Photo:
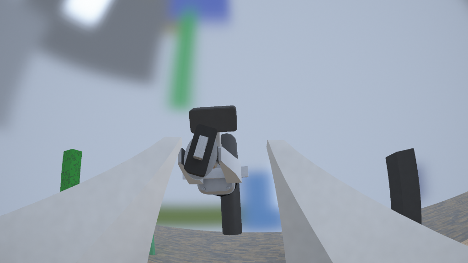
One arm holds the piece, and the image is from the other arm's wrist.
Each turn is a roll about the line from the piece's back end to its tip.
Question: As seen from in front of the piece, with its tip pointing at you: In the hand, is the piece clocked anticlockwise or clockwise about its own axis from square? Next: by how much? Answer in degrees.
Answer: 17.0° clockwise
